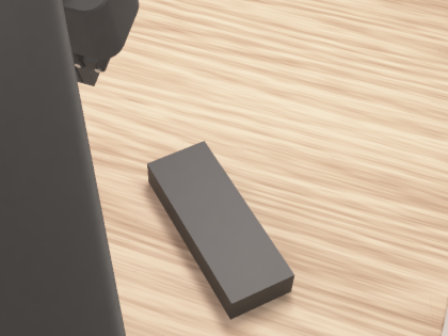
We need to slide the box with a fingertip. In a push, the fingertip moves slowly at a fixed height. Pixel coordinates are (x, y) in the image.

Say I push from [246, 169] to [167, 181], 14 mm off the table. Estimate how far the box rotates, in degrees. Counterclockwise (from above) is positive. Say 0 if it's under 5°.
36
